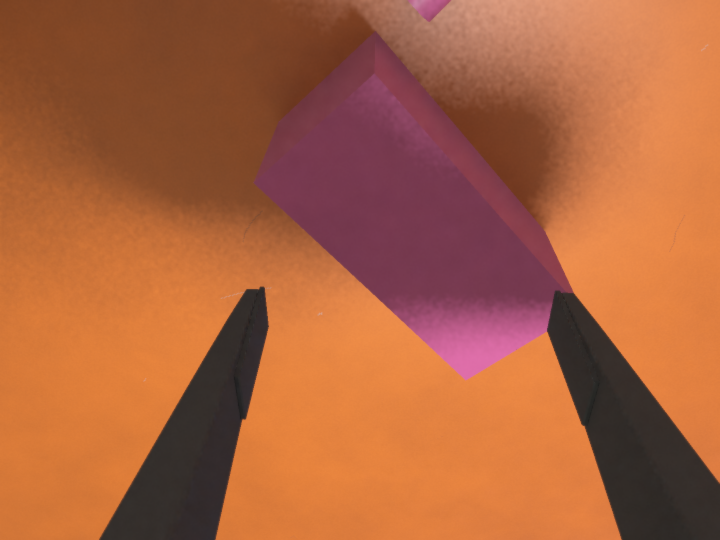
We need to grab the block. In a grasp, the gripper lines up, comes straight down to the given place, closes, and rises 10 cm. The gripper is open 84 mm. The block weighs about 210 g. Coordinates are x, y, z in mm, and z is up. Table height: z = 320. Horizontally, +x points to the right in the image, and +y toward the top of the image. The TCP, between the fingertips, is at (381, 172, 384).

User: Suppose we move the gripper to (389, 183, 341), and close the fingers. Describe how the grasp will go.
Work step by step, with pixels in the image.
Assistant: Open fingertips: (305, 208) and (548, 211)
Their height above the table: 21 mm
Way in: clear.
The fingers overlap it by 31 mm from their tips.
Width at the pads: 75 mm
Once gripped, the pads press on it about 15° from head-on.
Weight: about 210 g
Center of mass: (422, 210), 2 mm horizontally from the middle of where it's gripped
The pads can hold that.
Answer: It's held firmly, and lifts cleanly.
